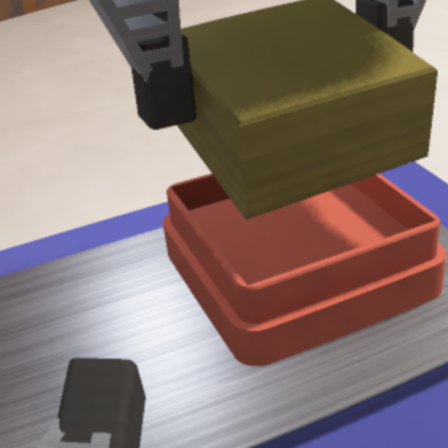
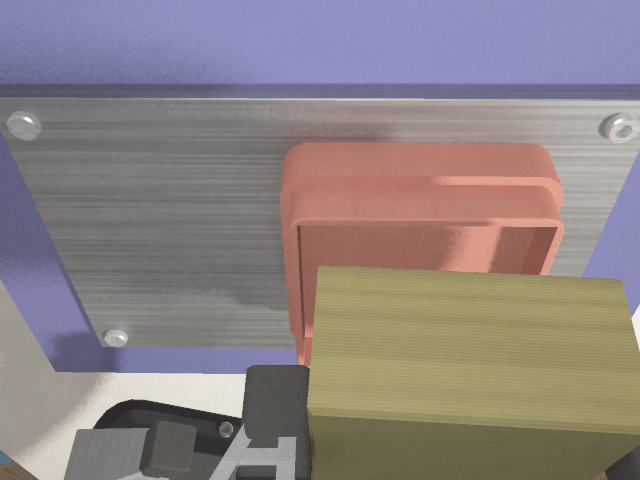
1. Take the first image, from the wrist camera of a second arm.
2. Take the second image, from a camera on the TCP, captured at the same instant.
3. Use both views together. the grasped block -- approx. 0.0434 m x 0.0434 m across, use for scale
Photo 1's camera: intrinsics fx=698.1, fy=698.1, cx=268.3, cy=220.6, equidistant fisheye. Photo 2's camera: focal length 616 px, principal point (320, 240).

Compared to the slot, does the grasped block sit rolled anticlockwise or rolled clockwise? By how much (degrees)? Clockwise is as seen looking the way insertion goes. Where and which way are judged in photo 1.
0 degrees

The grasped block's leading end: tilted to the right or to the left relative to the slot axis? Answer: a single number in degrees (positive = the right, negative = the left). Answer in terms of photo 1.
-1

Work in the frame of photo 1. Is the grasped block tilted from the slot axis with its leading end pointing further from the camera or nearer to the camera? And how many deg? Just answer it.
further, 9 degrees

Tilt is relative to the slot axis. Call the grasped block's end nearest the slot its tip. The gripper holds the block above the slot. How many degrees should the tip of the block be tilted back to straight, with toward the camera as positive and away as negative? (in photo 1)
+9°

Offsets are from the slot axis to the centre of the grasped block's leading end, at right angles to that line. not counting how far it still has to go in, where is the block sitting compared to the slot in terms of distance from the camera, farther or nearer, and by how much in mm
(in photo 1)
farther, 8 mm

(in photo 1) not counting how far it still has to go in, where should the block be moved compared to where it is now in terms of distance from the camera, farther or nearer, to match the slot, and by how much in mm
nearer, 8 mm
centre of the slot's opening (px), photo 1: (296, 202)
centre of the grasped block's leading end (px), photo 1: (292, 136)
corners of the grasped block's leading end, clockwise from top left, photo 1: (173, 118), (326, 75), (423, 158), (247, 219)
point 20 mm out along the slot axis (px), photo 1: (292, 120)
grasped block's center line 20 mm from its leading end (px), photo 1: (291, 57)
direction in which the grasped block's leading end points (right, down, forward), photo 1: [0.04, 0.75, 0.66]
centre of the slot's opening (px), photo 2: (413, 305)
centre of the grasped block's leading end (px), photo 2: (445, 336)
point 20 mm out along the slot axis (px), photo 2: (423, 397)
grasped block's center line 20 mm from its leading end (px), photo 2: (451, 452)
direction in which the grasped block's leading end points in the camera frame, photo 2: [0.07, -0.82, 0.57]
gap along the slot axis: 12 mm
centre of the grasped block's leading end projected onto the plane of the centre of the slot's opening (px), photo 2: (437, 281)
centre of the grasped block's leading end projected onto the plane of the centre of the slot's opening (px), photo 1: (294, 184)

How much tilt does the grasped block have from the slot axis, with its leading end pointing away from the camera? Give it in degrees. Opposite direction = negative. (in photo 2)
-8

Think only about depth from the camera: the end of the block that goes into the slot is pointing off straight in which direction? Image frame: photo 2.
Toward the camera
